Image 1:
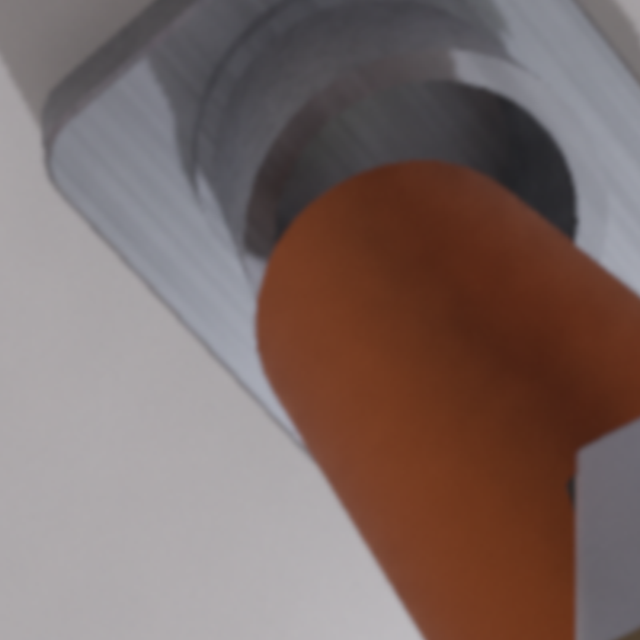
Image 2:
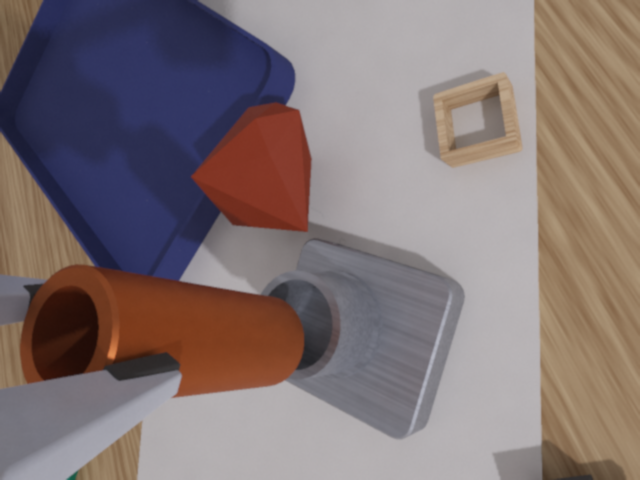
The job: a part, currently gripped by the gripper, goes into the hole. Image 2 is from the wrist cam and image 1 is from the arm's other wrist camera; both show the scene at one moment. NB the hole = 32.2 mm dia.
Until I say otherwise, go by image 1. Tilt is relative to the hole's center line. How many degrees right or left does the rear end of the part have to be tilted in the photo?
6.3° left.
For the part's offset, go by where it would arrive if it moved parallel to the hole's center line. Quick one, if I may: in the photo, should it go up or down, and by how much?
Up, 3 mm
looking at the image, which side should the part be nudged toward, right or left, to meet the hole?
right
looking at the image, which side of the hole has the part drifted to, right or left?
left
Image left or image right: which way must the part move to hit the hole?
Image right
